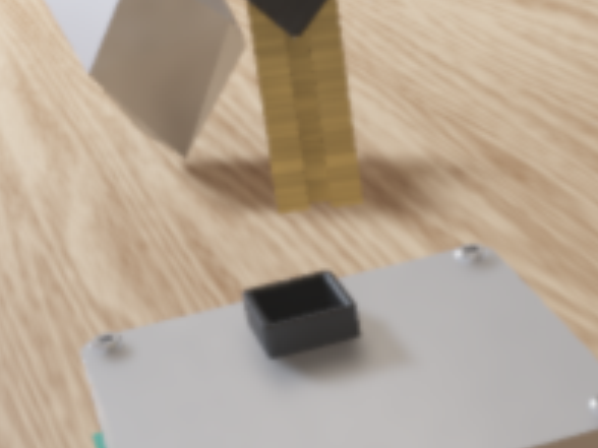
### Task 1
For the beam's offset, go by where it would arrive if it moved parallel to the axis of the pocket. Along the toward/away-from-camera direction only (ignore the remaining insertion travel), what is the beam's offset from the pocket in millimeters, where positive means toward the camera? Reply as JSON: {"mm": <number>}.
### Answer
{"mm": 18.7}
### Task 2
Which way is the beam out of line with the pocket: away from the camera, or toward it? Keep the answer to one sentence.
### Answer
It is out of line toward the camera.
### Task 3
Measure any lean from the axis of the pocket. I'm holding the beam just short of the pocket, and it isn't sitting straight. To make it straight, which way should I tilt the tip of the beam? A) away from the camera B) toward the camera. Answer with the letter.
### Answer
A
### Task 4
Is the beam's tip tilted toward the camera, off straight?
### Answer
Yes.
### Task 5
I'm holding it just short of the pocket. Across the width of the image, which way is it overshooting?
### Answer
To the right.
